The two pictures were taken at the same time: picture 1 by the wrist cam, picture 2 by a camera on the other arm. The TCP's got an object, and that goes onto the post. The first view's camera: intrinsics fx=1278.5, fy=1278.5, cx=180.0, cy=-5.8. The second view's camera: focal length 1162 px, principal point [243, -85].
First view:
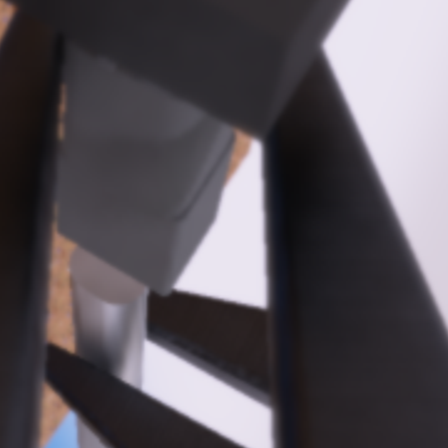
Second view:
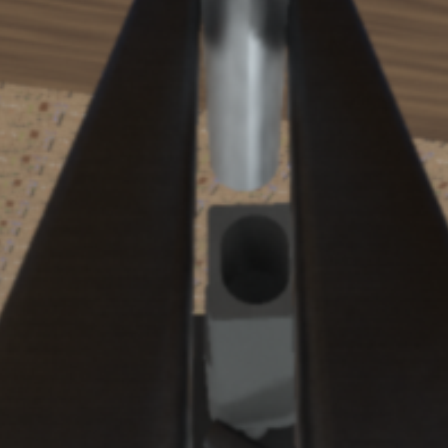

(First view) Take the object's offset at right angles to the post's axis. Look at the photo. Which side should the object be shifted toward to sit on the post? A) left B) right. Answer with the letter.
A

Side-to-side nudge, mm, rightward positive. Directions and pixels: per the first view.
-4.1 mm

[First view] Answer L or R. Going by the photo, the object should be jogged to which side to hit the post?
L

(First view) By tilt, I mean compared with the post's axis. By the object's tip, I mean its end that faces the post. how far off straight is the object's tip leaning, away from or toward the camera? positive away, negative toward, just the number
+2°

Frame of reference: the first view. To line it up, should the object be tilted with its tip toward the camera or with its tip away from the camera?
Tilt it 2° with its tip toward the camera.

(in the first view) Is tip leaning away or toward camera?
away

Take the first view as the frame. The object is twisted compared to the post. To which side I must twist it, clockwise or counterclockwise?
Clockwise

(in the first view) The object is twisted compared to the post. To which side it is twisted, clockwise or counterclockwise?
Counterclockwise

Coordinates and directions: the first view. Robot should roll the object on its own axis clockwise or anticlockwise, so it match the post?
clockwise

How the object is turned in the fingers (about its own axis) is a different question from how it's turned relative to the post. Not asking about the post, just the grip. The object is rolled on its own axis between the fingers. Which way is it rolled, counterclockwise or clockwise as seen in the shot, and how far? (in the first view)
Clockwise, 30°

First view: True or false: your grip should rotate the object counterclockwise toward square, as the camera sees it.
True

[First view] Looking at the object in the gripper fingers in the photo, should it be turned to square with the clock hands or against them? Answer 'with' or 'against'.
against

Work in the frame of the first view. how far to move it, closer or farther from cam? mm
farther, 4.4 mm

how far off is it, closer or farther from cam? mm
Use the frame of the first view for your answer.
closer, 4.4 mm

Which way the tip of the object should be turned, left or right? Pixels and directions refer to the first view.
It should be turned to the right.
